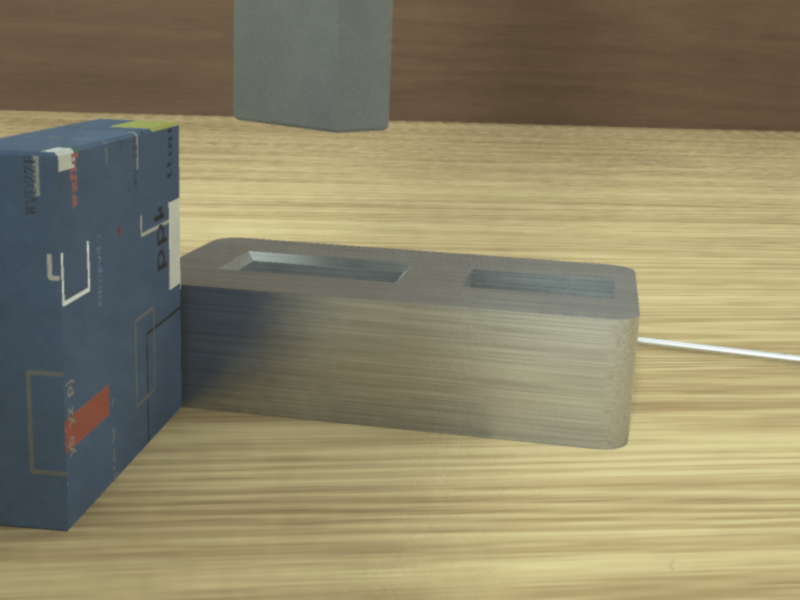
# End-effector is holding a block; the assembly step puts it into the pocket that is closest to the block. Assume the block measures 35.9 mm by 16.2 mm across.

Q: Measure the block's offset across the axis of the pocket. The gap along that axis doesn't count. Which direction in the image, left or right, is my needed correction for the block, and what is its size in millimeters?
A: Right, 3 mm
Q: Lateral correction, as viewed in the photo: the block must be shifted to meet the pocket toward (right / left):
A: Right
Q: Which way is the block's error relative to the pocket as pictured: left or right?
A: Left
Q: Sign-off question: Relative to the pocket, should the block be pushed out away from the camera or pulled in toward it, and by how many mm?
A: In toward the camera, 2 mm
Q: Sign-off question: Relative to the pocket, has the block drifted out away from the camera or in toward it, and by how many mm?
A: Out away from the camera, 2 mm
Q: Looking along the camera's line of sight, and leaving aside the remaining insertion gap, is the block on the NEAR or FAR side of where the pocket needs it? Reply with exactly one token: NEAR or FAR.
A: FAR
